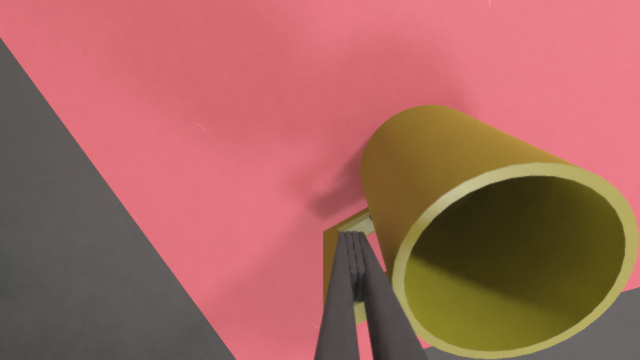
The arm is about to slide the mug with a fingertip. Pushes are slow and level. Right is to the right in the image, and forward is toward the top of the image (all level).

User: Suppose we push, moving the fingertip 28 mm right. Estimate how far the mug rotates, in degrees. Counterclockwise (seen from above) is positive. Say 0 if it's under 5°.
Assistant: 0
